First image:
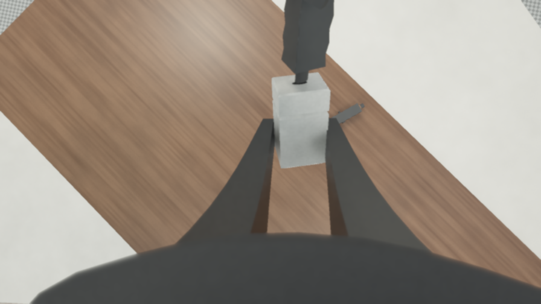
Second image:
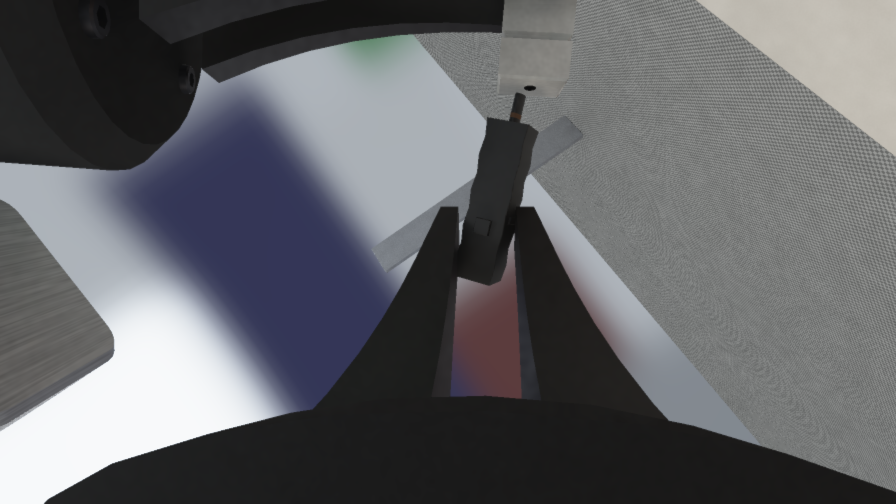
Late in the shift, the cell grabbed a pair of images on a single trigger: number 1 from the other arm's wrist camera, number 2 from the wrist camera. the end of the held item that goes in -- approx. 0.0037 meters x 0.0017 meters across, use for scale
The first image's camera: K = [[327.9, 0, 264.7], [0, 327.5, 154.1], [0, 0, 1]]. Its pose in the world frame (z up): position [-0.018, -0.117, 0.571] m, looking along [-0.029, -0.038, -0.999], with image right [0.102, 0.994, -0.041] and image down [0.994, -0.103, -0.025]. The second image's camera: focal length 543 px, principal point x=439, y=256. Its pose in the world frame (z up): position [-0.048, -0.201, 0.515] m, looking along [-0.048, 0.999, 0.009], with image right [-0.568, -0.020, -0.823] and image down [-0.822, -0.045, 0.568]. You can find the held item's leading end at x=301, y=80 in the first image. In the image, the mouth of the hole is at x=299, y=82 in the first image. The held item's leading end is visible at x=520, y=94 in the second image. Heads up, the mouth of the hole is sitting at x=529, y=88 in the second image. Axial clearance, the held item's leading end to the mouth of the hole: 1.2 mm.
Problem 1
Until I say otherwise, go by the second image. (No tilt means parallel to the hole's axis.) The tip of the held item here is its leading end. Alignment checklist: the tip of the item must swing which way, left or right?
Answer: left
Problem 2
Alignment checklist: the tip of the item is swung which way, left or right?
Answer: right
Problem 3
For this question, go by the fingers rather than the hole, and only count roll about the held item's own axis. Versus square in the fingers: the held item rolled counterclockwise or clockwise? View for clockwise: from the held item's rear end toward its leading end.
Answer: counterclockwise
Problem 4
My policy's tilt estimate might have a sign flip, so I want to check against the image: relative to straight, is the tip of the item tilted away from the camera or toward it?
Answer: The tip is tilted toward the camera.
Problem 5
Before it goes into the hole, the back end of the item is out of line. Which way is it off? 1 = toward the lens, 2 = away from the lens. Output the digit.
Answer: 2
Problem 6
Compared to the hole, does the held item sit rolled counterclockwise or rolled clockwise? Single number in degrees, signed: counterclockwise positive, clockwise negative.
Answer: 16
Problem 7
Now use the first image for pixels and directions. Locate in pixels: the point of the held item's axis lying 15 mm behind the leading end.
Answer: x=307, y=21
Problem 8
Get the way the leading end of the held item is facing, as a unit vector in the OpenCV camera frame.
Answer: [-0.01, 0.70, 0.71]
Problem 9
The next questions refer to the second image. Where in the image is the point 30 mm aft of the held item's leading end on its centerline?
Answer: x=480, y=267
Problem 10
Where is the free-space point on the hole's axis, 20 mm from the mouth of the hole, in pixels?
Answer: x=518, y=208
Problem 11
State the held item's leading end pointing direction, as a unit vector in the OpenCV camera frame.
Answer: [0.21, -0.96, -0.15]
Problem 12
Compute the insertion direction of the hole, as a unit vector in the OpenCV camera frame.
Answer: [0.08, -0.99, -0.09]
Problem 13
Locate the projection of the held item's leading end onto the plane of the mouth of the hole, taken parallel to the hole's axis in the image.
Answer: x=521, y=87
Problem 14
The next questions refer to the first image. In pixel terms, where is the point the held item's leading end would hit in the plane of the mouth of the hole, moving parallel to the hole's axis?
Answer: x=301, y=85
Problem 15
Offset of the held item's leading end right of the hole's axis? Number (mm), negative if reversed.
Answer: 0.4
